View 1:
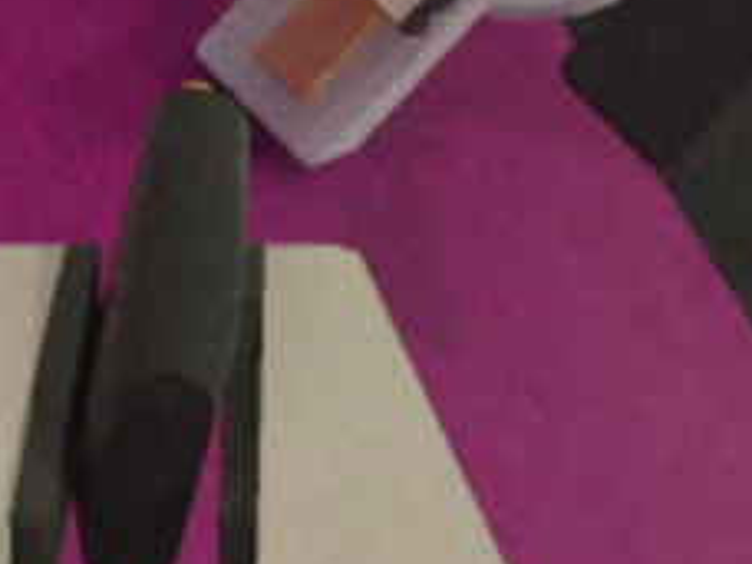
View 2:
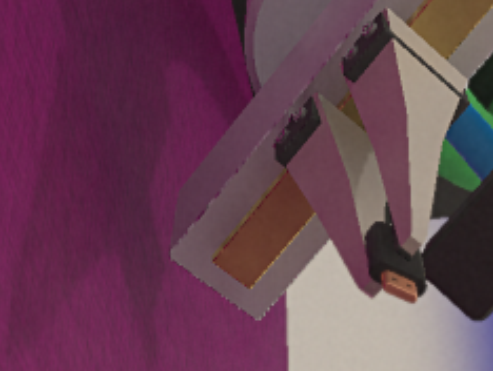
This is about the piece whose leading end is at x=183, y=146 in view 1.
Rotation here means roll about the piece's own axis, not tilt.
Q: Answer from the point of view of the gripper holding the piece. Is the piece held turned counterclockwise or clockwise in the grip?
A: Clockwise

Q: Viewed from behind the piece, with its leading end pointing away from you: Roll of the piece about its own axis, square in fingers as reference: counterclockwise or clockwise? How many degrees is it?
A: Clockwise, 14 degrees
